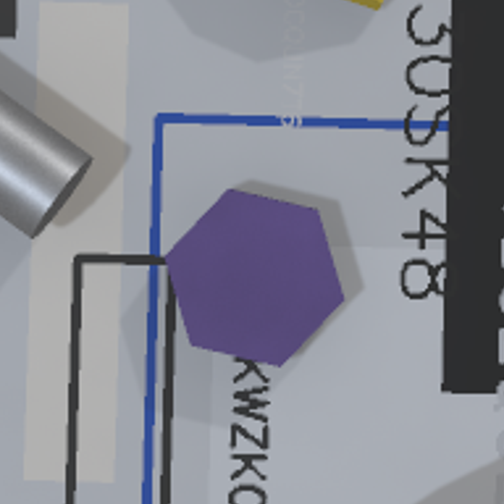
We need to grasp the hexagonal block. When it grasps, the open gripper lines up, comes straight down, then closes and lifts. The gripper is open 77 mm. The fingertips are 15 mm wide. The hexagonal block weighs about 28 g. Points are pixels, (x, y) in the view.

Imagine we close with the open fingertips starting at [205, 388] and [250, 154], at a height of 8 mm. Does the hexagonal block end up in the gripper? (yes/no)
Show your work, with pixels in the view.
Way in: clear.
The fingers overlap it by 6 mm from their tips.
Width at the pads: 51 mm
Once gripped, the pads press on it head-on.
Weight: about 28 g
Center of mass: [254, 276], 9 mm horizontally from the middle of where it's gripped
The pads can hold that.
Answer: yes
